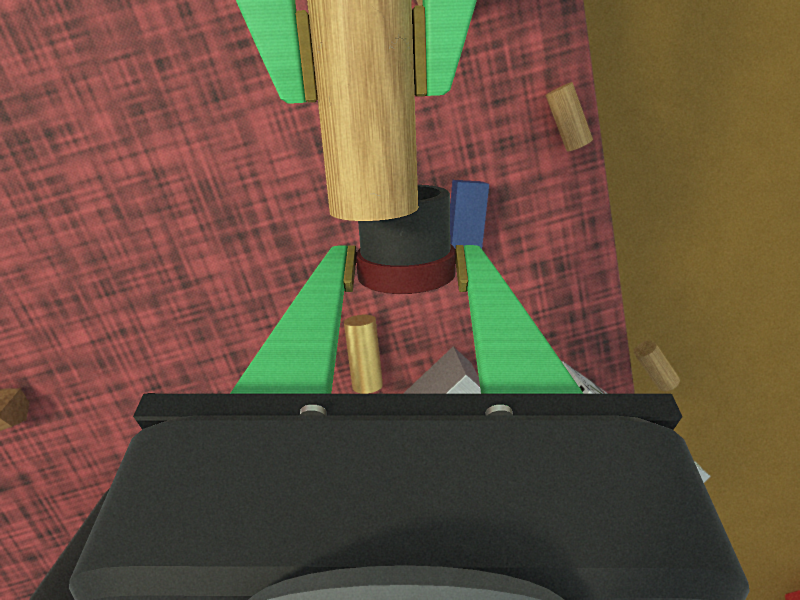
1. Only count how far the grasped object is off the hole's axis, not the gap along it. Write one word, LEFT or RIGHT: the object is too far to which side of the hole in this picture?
LEFT

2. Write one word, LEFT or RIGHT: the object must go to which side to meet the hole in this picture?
RIGHT

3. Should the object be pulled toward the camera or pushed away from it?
pushed
